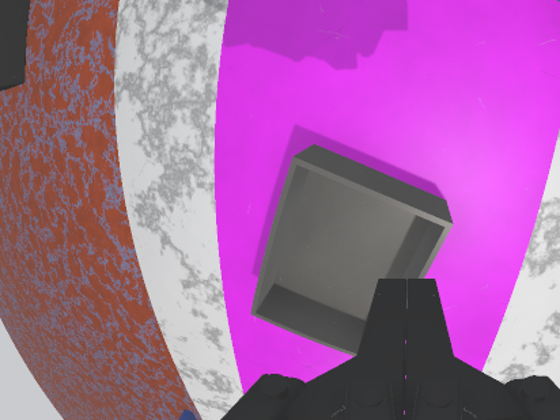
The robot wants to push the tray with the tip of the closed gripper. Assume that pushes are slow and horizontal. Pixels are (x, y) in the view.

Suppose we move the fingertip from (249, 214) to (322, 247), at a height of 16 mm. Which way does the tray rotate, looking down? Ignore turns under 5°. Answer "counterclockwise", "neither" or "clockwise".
neither

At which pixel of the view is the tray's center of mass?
(345, 256)
